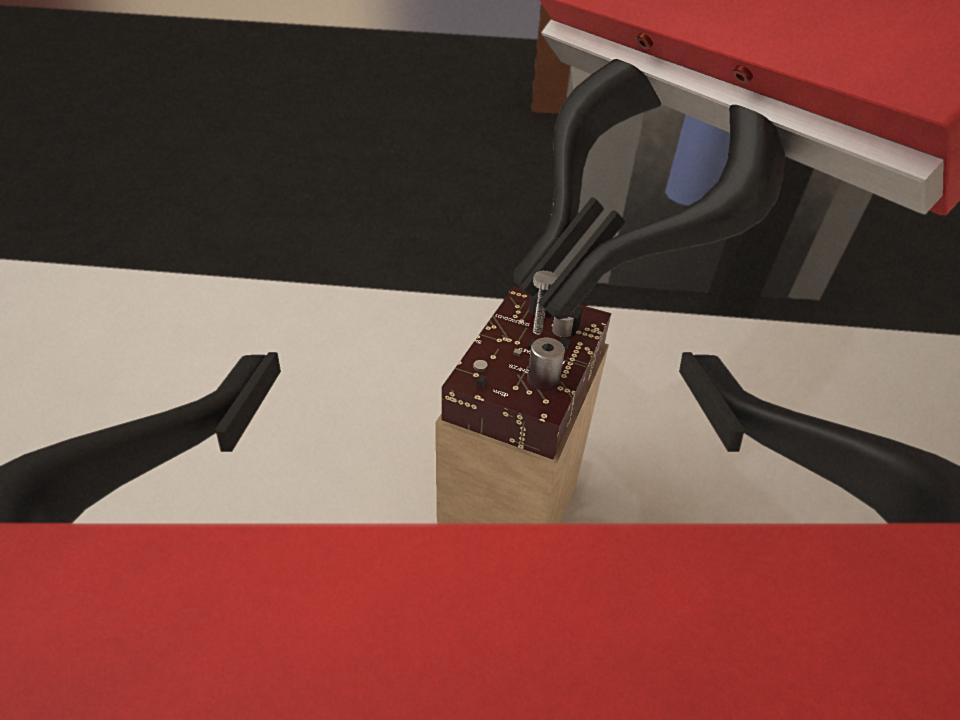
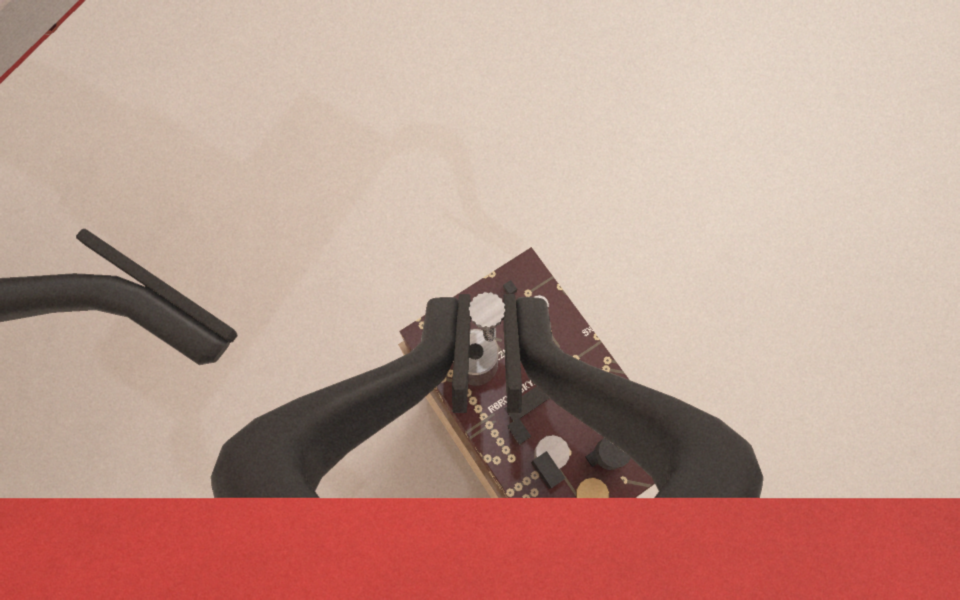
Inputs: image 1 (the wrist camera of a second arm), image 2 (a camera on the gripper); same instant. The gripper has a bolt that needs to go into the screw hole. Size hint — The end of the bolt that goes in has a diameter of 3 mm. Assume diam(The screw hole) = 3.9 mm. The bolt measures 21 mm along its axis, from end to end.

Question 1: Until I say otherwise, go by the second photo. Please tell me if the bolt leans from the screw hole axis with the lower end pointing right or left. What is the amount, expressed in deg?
2° right
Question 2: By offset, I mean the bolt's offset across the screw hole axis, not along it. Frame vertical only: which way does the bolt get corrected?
Toward the bottom
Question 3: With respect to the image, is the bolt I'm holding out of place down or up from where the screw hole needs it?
up
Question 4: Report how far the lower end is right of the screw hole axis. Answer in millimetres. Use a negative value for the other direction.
3.3
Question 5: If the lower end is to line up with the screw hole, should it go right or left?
Left
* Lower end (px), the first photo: x=537, y=331
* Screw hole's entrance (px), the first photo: x=548, y=347
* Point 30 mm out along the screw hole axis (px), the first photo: x=559, y=268
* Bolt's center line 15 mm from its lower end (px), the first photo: x=543, y=293
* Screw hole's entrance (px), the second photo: x=475, y=351
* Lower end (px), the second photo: x=489, y=335
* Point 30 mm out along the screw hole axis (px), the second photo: x=472, y=316
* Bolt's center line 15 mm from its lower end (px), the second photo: x=487, y=317
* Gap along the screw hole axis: 5.2 mm
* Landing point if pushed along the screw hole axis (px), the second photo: x=489, y=340
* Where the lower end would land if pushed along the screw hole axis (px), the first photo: x=535, y=344
